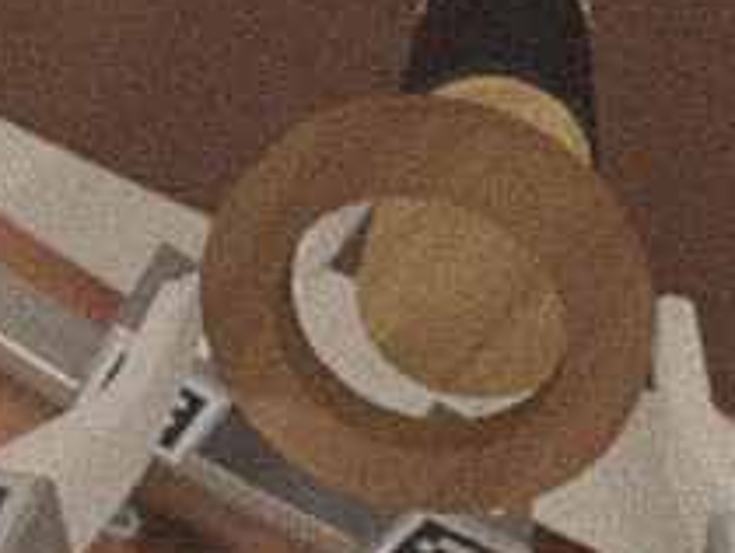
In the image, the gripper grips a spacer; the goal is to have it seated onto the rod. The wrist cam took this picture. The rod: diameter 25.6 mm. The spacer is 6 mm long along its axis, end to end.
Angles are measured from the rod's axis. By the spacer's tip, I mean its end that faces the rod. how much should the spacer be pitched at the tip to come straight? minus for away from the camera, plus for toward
+5°

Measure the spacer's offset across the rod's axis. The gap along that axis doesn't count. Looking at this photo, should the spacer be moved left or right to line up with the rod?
It should be moved right.

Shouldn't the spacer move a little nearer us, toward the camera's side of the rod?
No

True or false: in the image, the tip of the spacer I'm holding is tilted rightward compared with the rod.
True
